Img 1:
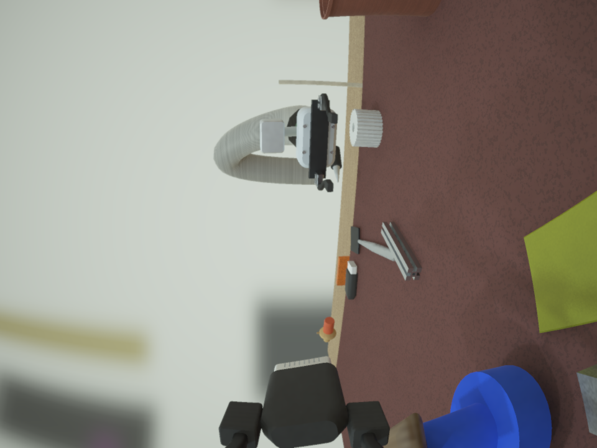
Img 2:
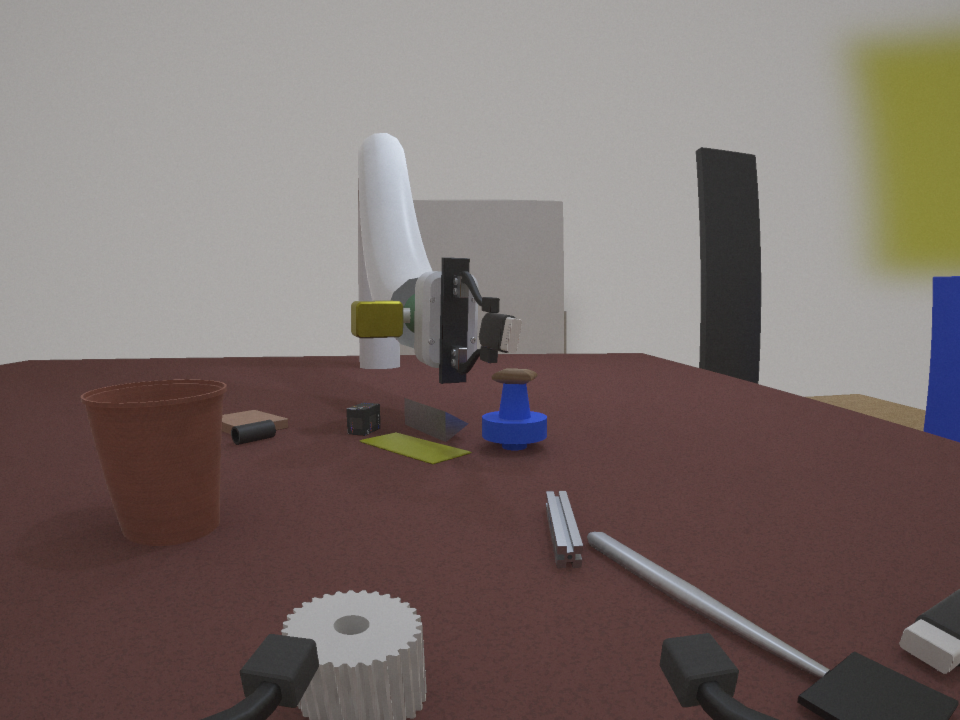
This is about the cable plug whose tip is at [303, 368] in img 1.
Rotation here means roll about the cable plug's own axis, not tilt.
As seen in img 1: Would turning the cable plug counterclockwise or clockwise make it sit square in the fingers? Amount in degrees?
clockwise, 10.1°
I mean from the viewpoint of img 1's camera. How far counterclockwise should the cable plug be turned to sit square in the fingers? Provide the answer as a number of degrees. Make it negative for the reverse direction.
-10.1
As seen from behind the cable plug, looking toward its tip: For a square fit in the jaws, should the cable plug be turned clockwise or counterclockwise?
clockwise
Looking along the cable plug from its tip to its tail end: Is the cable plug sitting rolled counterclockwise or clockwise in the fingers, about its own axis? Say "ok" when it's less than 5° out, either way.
clockwise
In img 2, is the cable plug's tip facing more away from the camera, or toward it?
toward
